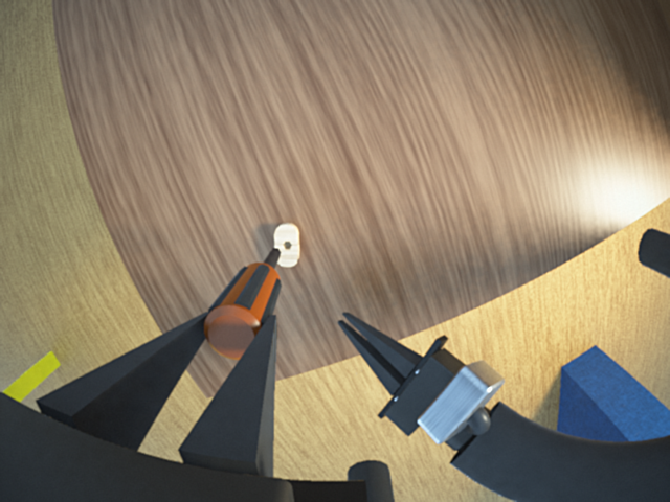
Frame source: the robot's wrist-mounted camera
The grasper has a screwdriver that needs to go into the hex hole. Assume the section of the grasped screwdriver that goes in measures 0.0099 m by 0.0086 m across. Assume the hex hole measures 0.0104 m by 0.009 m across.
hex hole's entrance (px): [287, 245]
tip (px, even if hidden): [276, 252]
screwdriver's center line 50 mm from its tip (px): [267, 268]
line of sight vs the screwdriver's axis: 15°
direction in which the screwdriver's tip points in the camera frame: [-0.06, -0.23, 0.97]
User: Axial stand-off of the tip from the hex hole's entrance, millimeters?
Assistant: Hard to tell from this far: roughly 49 to 83 mm. A closer look would help.
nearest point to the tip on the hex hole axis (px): [276, 263]
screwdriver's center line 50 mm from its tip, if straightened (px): [263, 271]
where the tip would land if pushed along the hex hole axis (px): [286, 236]
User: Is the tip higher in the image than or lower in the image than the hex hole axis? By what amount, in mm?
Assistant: higher, 9.6 mm
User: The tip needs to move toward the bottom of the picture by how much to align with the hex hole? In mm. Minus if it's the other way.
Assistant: 9.6
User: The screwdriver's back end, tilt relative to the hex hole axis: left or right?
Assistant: right
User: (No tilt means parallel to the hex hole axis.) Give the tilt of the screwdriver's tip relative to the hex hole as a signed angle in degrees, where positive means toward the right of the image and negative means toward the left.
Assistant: -3°
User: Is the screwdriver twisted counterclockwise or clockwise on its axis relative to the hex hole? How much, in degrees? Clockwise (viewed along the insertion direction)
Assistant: Can't tell exactly from this view: somewhere between 21° clockwise and 7° counterclockwise. I'd look again from closer, or from another side.
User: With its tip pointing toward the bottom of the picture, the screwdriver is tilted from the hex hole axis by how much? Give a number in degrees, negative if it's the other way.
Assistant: 2
